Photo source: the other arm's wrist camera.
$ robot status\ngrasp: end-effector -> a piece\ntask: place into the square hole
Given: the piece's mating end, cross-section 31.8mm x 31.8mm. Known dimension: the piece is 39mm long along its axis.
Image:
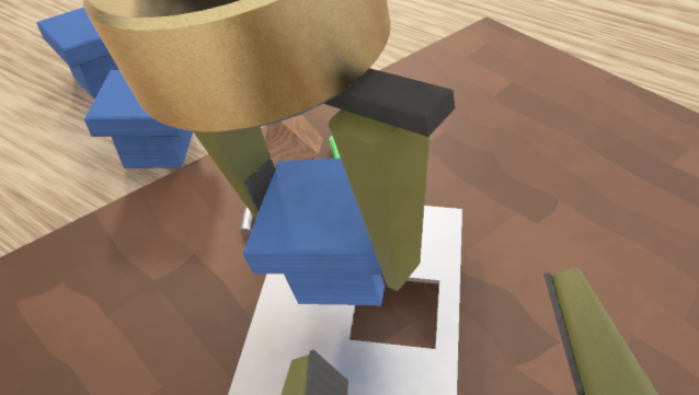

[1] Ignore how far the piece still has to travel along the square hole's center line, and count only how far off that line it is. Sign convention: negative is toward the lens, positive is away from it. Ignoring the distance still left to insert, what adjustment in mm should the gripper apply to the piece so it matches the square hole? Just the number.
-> -2.7
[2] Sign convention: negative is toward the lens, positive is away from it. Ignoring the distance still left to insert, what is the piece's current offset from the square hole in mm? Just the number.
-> 2.7
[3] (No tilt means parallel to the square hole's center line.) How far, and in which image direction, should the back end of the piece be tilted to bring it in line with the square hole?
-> 11° to the right
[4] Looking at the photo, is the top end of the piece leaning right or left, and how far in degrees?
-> Left, 11°
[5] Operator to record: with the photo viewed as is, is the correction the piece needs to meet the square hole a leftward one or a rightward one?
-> Rightward
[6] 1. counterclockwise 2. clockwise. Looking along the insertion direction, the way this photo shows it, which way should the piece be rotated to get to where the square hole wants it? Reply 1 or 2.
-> 1
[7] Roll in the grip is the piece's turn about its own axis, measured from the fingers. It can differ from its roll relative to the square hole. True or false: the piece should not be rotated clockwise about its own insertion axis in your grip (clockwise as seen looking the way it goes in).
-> False
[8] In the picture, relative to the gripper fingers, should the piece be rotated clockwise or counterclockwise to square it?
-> It should be rotated clockwise.
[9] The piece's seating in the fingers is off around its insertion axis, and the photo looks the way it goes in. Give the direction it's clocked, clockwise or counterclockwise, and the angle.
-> counterclockwise, 29°
